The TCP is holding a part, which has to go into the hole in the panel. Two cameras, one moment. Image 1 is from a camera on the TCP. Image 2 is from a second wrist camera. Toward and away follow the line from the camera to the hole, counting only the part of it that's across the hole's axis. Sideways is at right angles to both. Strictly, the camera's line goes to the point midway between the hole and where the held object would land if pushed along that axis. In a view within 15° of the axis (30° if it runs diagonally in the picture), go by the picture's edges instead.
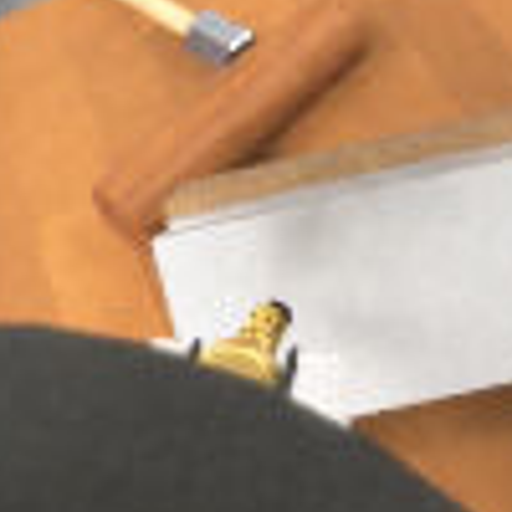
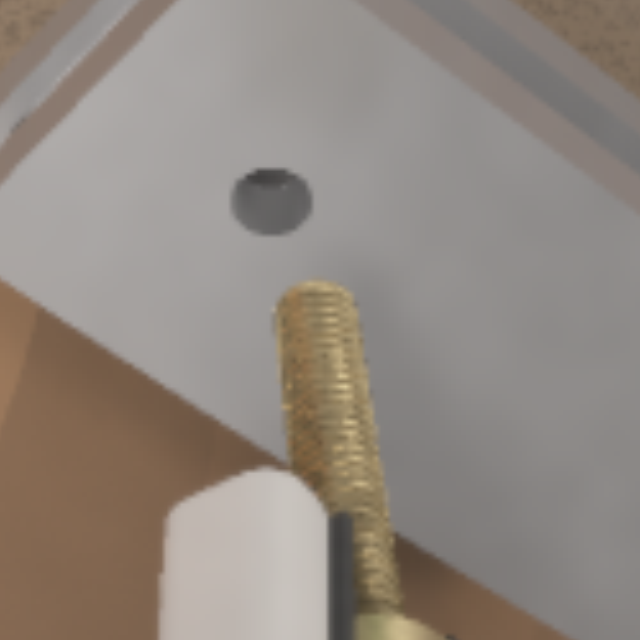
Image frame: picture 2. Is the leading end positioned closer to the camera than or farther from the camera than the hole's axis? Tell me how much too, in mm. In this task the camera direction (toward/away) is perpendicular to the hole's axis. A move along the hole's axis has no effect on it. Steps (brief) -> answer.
Picture 2: leading end at [315, 311], hole at [271, 202]
Picture 1: leading end at [267, 323], hole at [273, 318]
Let g be the gap along the axis, d the offset away from picture 2's camera, and s the offset to the right in picture 2
s ≈ 3.1 mm
In picture 2 it looks 7.6 mm out along the axis: 0.57 g + 0.82 d - 0.01 s = 7.6
In picture 1 it looks -0.6 mm across the axis (right is positive): 0.97 d + 0.23 s = -0.6
Solving: g = 15.3 mm, d = -1.4 mm
So: closer, 1.4 mm

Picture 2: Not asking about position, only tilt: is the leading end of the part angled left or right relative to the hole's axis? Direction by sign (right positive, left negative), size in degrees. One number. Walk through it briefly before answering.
Leading end at [315, 311]
30 mm back along its center line: [353, 607]
If it were straight, that would be at [323, 619]
The difference has a component of 30.0 px right
At about 17.03 px/mm, that's 30.0 / 17.03 = 1.8 mm
Its back end leans asin(1.8 / 30) = 3° that way, so its leading end points left
So: -3

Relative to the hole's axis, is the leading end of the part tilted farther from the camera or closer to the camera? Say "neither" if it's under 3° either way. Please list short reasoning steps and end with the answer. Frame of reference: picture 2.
Leading end at [315, 311]
30 mm back along its center line: [353, 607]
If it were straight, that would be at [323, 619]
The difference has a component of 10.6 px closer to the camera
At about 11.71 px/mm, that's 10.6 / 11.71 = 0.9 mm
Its back end leans asin(0.9 / 30) = 2° that way, so its leading end points farther from the camera
So: neither

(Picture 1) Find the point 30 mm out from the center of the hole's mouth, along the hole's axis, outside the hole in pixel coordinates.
[252, 373]

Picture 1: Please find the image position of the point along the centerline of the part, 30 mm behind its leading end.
[244, 369]

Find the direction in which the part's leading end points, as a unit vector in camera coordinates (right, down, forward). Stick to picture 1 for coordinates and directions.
[-0.05, -0.14, 0.99]

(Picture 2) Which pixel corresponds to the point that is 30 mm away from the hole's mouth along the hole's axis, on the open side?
[271, 466]

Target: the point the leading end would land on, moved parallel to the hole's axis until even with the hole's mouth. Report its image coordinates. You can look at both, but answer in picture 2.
[312, 186]

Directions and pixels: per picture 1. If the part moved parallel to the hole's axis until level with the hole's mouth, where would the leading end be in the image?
[277, 299]

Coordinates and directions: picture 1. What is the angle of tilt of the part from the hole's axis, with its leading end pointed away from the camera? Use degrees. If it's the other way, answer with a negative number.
+4

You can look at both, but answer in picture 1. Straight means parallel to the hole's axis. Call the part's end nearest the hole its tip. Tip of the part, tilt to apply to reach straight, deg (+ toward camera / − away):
4°
